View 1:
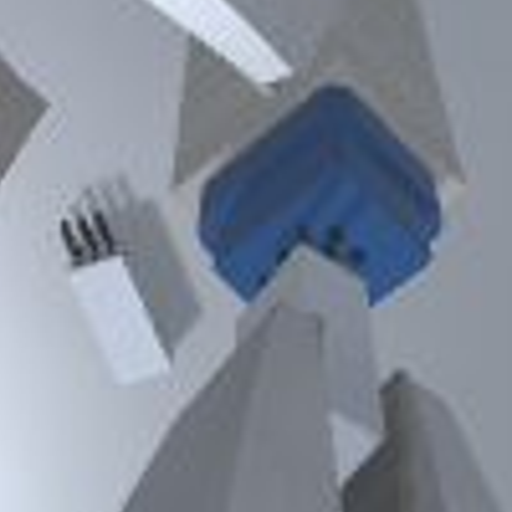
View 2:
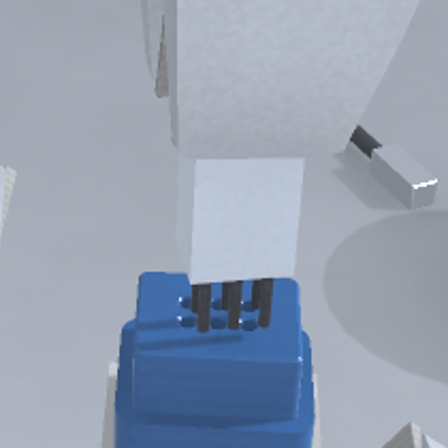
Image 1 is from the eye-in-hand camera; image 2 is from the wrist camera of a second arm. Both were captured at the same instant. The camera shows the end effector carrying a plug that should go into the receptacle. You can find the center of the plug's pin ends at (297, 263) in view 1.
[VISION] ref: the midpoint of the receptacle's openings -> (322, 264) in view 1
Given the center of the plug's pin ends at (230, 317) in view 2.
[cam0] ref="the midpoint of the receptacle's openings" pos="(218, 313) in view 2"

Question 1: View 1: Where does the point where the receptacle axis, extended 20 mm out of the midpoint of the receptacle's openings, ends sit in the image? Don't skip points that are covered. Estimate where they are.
(328, 362)
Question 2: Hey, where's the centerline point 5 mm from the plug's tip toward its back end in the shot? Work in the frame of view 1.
(298, 286)
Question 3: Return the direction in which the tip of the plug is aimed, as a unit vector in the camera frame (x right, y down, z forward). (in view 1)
[0.05, -0.45, 0.89]
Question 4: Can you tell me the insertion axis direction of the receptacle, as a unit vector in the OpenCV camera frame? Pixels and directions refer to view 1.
[0.06, -0.44, 0.90]
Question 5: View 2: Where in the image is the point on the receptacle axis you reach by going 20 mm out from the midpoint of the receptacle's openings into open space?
(226, 170)
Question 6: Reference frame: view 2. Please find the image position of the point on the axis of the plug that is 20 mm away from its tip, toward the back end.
(239, 170)
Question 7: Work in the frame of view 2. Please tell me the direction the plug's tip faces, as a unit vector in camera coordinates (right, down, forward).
[0.02, 0.84, 0.54]
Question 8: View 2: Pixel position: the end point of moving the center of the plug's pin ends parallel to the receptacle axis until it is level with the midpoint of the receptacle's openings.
(229, 327)
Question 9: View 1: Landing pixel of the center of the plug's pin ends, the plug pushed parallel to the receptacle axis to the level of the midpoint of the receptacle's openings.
(297, 256)
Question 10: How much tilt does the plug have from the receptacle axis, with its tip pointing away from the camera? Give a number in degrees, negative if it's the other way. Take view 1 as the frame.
-1
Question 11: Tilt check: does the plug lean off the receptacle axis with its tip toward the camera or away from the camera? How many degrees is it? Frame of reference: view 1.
Toward, 1°
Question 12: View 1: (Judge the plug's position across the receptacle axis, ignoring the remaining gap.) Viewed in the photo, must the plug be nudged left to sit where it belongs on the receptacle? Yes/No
No
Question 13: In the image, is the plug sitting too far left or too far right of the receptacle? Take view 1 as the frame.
Left
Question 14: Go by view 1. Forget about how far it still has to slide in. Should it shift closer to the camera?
No
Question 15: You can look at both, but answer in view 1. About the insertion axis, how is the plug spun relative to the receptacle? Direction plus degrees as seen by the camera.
CCW 13°
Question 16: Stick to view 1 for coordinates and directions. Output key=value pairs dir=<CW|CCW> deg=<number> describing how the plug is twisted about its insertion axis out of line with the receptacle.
dir=CCW deg=13
